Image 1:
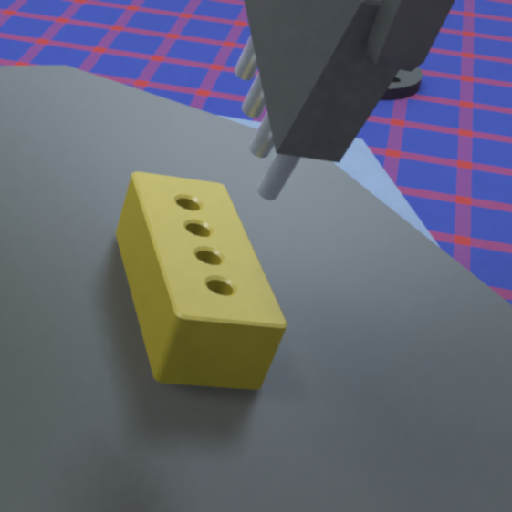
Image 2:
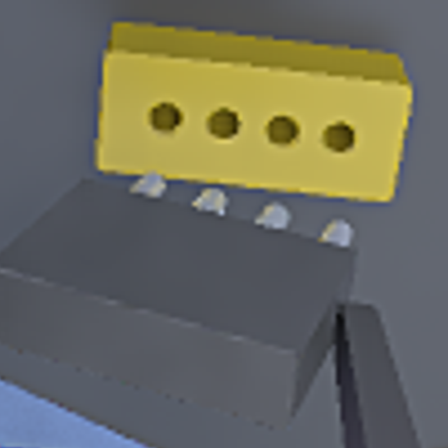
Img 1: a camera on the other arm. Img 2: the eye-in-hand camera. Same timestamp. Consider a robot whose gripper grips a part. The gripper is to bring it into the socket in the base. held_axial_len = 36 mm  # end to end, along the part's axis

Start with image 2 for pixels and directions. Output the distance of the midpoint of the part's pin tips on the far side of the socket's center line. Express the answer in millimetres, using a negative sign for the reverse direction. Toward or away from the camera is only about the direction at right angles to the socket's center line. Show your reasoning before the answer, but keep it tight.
Image 2: leading end at [244, 207], socket at [252, 129]
Image 1: leading end at [255, 129], socket at [203, 241]
Let g be the gap along the axis, d the offset away from image 2's camera, and s the offset to the right in image 2
s ≈ -1.6 mm
In image 2 it looks 9.4 mm out along the axis: 0.39 g + 0.92 d + 0.01 s = 9.4
In image 1 it looks 18.0 mm out along the axis: 0.87 g + 0.27 d + 0.42 s = 18.0
Solving: g = 21.1 mm, d = 1.3 mm
So: 1.3
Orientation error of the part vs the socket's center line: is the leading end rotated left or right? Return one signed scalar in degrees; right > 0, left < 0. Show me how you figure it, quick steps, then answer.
Leading end at [244, 207]
30 mm back along its center line: [156, 319]
If it were straight, that would be at [250, 339]
The difference has a component of 92.6 px left
At about 9.81 px/mm, that's 92.6 / 9.81 = 9.4 mm
Its back end leans asin(9.4 / 30) = 18° that way, so its leading end points right
So: 18
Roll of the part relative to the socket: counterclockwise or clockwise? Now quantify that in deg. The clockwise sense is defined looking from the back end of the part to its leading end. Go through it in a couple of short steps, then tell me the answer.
Across its leading end, its midline runs from [142, 181] to [350, 235]
Matched to the socket, that would run from [142, 181] to [350, 235]
So it's rolled about 0°
So: 0 deg
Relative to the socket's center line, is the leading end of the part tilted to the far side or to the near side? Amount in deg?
4 deg to the far side
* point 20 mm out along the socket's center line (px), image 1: [241, 130]
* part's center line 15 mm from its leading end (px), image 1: [295, 52]
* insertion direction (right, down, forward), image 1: [-0.26, 0.77, 0.58]
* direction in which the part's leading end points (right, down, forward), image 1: [-0.30, 0.53, 0.79]
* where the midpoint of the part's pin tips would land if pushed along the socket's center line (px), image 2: [241, 138]
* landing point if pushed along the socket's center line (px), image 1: [214, 247]
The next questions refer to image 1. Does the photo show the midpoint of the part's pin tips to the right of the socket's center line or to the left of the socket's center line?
right
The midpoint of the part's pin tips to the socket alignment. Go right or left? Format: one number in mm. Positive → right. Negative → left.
-2.0
